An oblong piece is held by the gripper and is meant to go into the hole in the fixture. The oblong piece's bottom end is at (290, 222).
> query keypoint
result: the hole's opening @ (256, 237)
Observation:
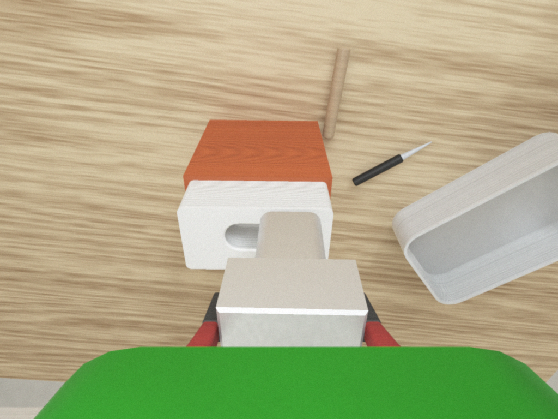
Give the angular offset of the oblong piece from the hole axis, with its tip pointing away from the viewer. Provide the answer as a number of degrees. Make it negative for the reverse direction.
3

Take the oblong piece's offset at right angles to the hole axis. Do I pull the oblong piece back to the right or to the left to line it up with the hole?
left

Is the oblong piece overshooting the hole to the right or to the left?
right

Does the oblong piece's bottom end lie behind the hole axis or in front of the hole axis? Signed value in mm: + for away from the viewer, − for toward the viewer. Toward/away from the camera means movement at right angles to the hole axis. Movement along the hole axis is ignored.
-16.6

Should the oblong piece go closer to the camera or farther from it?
Farther

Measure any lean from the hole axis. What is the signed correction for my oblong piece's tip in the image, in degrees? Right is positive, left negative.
-2°
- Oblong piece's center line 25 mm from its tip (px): (290, 250)
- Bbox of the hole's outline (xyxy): [224, 224, 288, 249]
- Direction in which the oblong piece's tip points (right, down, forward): [0.03, -0.51, 0.86]
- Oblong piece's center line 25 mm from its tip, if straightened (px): (291, 253)
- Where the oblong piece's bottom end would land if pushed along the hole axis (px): (289, 214)
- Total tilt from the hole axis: 3 degrees
